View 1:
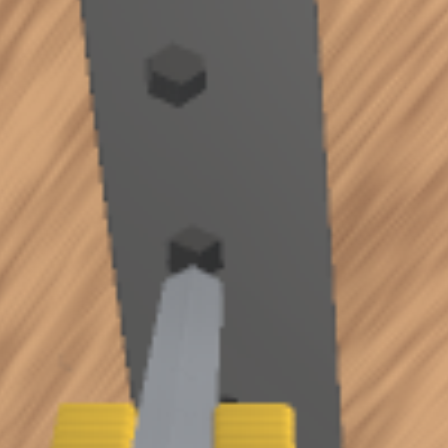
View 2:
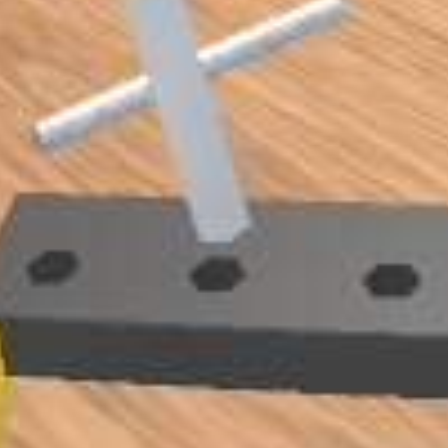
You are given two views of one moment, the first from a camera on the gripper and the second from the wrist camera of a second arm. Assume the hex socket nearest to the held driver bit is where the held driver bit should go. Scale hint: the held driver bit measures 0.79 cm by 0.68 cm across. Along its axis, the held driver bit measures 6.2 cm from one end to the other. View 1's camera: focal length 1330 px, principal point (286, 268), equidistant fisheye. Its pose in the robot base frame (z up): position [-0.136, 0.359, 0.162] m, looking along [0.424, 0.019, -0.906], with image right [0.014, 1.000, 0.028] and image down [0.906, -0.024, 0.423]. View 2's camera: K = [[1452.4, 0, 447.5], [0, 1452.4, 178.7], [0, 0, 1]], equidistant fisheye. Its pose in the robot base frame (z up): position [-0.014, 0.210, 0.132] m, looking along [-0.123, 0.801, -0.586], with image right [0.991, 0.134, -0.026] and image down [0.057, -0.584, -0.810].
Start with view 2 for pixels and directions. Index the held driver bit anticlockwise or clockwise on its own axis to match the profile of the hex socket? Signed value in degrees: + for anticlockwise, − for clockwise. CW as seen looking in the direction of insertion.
+5

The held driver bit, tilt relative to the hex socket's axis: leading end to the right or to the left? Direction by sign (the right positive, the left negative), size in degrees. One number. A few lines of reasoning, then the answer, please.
Leading end at (224, 228)
30 mm back along its center line: (159, 27)
If it were straight, that would be at (195, 26)
The difference has a component of 35.3 px to the left
At about 8.43 px/mm, that's 35.3 / 8.43 = 4.2 mm
Its tail end leans asin(4.2 / 30) = 8° that way, so its leading end points to the right
=> +8

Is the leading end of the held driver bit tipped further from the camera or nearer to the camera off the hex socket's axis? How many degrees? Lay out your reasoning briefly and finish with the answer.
If it were straight, the held driver bit would be seen about 53° from end-on
It's seen about 57° from end-on
Its tail end leans 57 - 53 = 4° further from the camera, so its leading end points nearer to the camera
=> 4° nearer
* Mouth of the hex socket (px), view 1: (193, 254)
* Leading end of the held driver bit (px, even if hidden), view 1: (193, 296)
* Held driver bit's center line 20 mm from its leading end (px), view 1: (186, 353)
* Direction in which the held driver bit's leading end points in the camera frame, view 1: [-0.03, -0.28, 0.96]
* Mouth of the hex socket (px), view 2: (217, 274)
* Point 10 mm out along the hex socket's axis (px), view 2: (208, 214)
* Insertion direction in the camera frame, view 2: [0.03, 0.81, 0.59]
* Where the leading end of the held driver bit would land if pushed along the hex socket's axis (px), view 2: (231, 275)
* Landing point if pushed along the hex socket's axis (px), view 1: (195, 268)

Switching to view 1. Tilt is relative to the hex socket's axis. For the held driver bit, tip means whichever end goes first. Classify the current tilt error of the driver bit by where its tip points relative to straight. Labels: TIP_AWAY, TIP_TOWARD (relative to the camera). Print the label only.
TIP_AWAY
